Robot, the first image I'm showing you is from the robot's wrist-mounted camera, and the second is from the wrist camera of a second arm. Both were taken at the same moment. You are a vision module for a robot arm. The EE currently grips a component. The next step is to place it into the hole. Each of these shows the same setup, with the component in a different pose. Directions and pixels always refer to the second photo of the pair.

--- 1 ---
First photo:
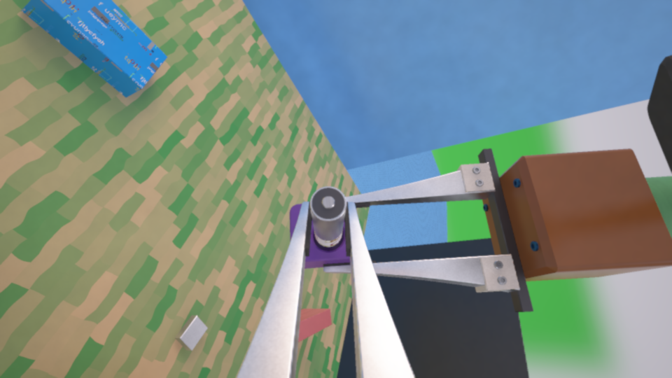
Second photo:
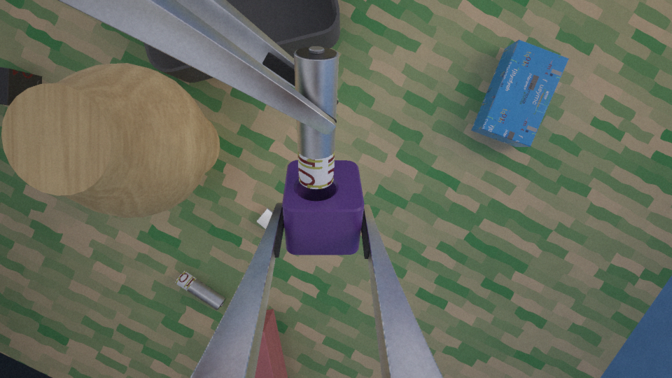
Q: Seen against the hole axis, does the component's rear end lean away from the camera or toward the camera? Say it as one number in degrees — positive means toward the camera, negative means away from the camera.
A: 0
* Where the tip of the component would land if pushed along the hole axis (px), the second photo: [316, 186]

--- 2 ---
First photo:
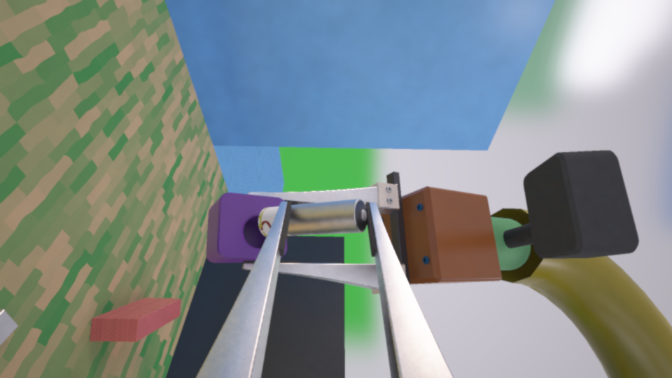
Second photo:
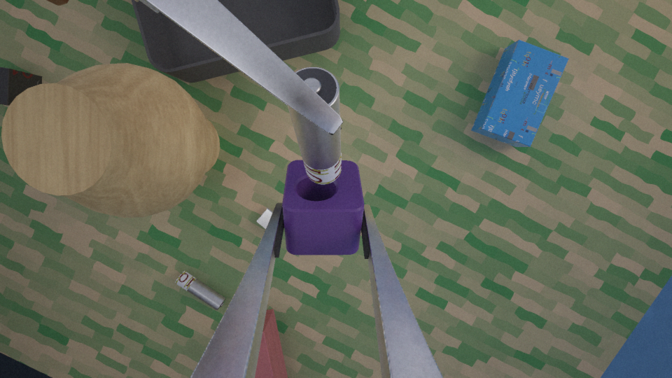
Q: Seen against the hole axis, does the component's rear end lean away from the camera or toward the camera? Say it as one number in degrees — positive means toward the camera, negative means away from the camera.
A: +31
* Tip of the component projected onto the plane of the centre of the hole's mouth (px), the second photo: [323, 186]

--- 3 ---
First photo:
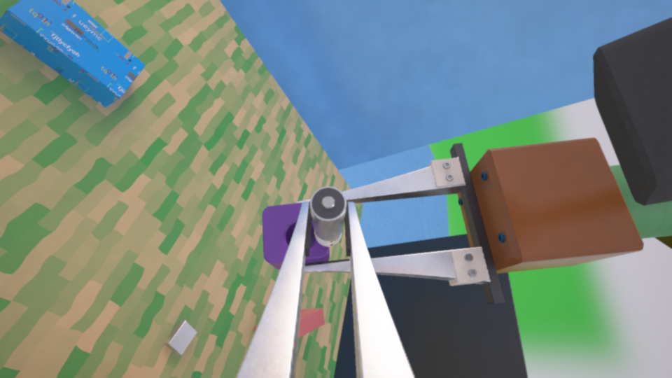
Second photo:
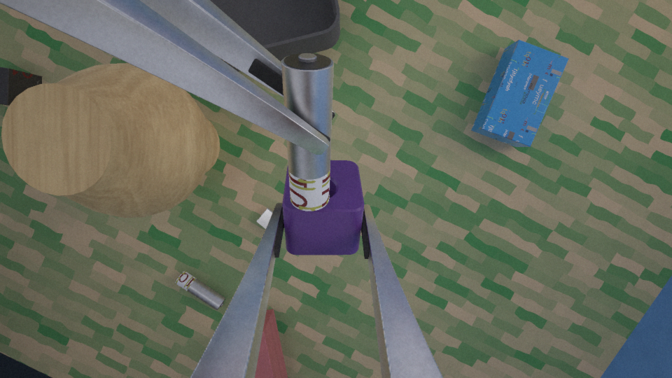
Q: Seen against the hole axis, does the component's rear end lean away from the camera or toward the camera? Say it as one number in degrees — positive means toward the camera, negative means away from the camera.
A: +1
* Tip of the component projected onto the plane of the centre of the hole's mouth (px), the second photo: [310, 211]

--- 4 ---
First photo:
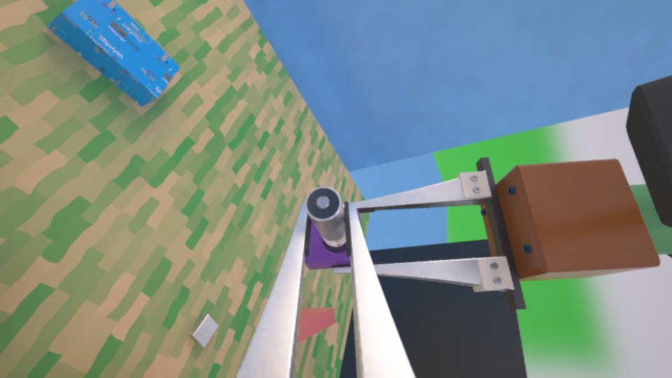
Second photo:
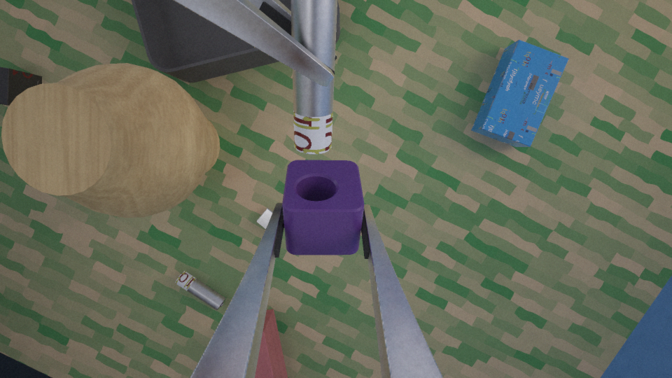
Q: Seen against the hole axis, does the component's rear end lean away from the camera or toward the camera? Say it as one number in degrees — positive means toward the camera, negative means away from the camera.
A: -7
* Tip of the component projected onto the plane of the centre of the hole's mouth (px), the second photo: [313, 184]

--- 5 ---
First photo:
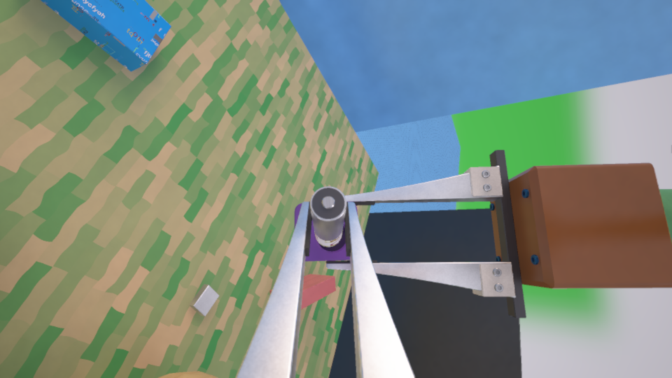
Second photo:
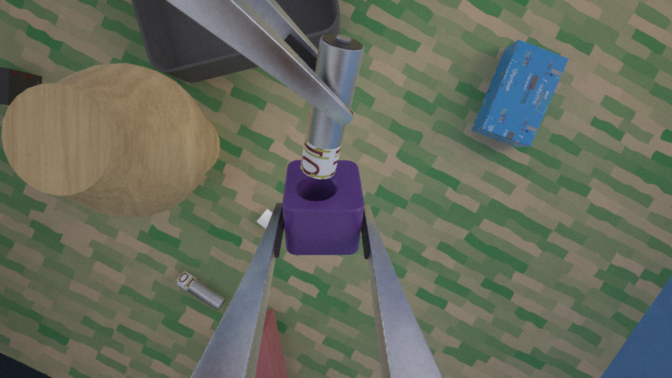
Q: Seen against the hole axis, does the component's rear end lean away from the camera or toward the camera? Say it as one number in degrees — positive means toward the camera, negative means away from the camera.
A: +2
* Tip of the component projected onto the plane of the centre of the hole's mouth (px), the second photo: [317, 184]

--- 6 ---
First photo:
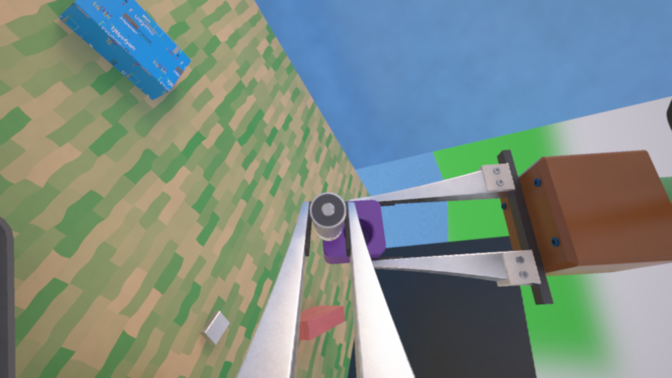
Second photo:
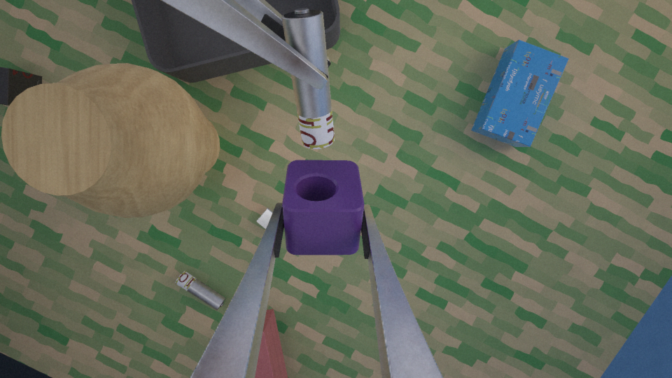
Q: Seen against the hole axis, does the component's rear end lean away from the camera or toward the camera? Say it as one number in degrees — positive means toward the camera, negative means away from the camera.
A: -1
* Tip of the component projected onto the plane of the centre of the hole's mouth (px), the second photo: [318, 163]
